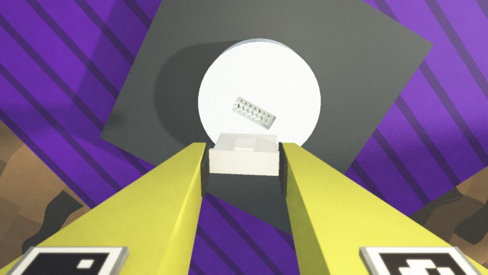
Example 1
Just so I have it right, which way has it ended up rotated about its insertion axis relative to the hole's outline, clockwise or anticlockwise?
Anticlockwise
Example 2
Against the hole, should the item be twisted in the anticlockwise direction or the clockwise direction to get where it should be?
clockwise
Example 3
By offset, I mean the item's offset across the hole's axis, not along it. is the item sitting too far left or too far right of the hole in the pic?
too far left
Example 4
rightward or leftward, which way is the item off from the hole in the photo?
leftward
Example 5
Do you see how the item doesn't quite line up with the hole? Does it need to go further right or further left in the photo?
It needs to go further right.
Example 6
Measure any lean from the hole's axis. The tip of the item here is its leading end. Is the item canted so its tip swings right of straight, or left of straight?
Right
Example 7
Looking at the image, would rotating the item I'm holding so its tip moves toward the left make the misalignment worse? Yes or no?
No
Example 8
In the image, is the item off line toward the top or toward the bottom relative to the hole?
Toward the top
